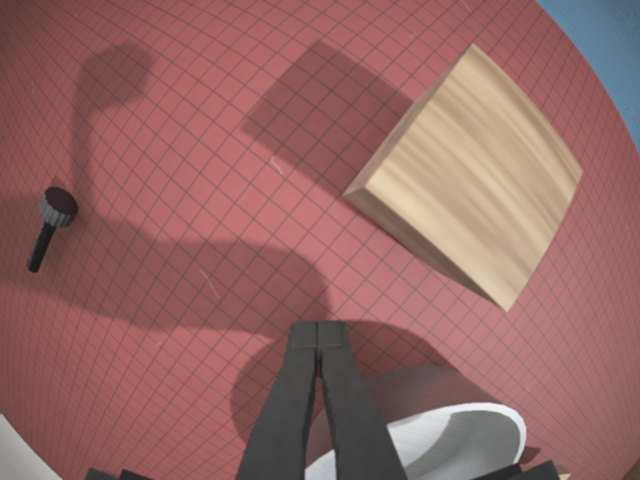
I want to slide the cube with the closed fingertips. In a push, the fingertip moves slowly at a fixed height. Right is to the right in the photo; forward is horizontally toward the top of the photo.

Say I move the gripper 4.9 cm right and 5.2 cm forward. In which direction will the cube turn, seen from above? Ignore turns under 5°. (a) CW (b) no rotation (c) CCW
c

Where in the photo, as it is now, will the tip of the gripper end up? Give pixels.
(434, 218)

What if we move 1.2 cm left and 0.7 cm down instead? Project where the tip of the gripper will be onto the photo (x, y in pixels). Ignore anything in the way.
(292, 331)

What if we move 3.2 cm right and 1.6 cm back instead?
(387, 366)
